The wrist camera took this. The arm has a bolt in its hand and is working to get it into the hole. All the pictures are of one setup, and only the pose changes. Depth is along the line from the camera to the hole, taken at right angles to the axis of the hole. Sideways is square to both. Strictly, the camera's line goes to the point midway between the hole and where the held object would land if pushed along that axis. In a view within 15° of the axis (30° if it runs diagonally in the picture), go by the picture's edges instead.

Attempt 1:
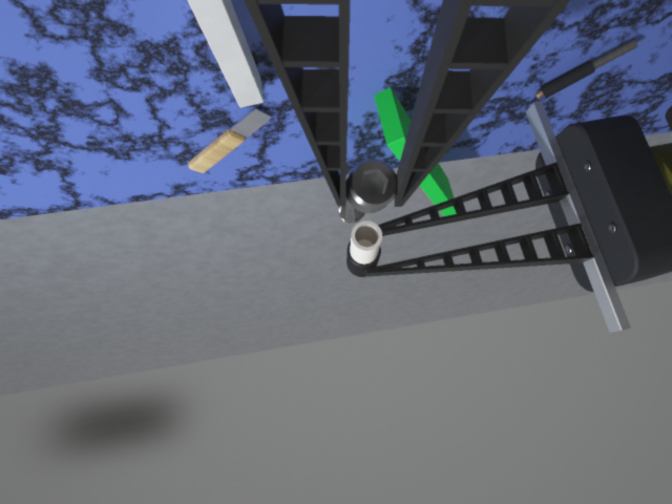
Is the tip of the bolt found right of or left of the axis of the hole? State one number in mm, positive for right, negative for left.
-7.8
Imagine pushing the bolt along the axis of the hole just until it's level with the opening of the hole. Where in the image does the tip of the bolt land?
(349, 229)
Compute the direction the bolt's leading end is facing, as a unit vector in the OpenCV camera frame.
[-0.14, 0.13, 0.98]

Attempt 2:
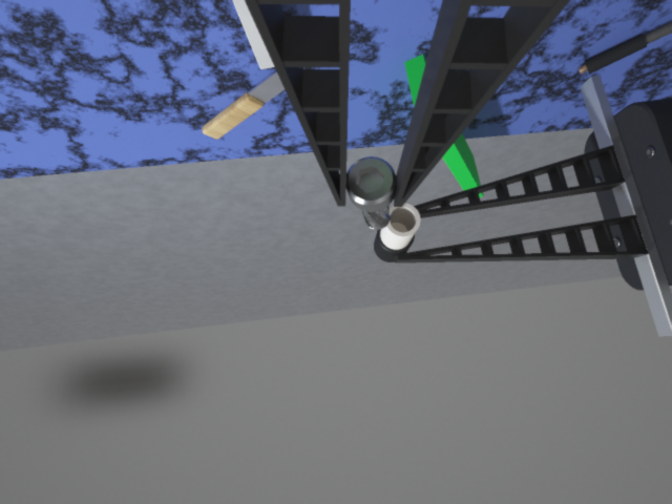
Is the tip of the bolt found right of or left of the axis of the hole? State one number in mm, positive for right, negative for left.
-9.5
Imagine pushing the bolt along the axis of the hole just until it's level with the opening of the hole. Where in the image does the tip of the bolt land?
(377, 218)
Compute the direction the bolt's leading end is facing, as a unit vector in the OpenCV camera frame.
[0.13, 0.21, 0.97]

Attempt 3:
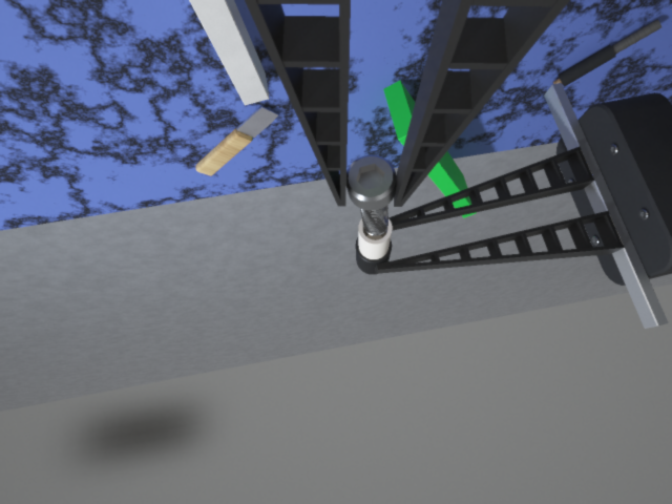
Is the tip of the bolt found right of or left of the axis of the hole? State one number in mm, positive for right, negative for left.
+0.1
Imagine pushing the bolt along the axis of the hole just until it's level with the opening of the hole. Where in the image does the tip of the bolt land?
(375, 231)
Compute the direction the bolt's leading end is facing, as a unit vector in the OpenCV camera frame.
[0.11, 0.29, 0.95]

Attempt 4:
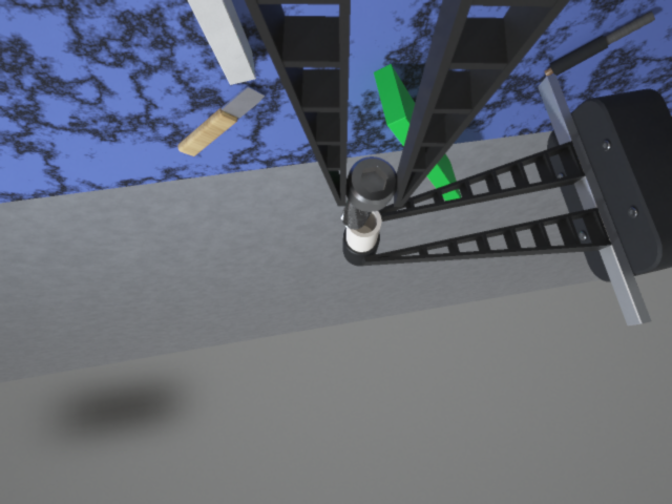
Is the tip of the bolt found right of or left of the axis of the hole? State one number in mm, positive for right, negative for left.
-4.3
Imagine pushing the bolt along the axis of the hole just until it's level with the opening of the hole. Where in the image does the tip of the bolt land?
(353, 220)
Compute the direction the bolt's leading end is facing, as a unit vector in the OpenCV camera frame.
[-0.11, 0.21, 0.97]

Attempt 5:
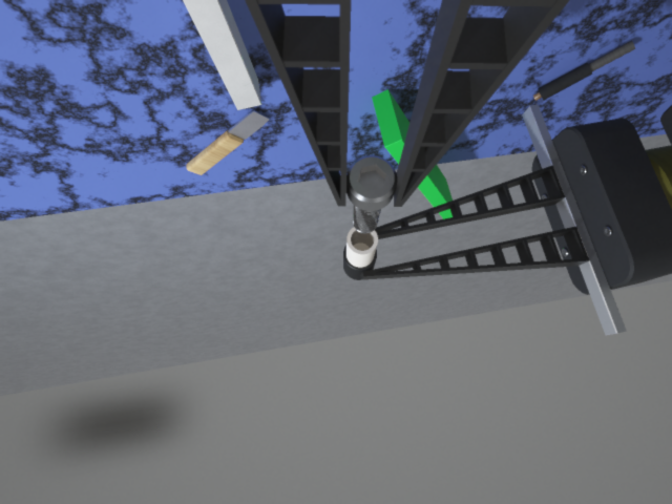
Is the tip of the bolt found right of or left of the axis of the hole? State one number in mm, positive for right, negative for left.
0.0
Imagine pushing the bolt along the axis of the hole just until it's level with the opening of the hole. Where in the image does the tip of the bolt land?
(362, 239)
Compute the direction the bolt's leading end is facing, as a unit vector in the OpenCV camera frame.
[0.01, 0.26, 0.97]

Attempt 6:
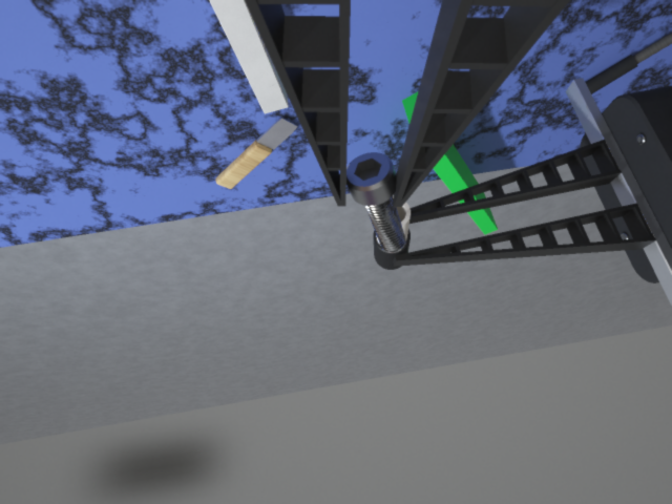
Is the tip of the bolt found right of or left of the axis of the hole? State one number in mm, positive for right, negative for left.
+0.8
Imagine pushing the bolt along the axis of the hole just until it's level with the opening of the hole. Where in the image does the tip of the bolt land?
(393, 246)
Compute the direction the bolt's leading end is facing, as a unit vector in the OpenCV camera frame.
[0.28, 0.52, 0.81]
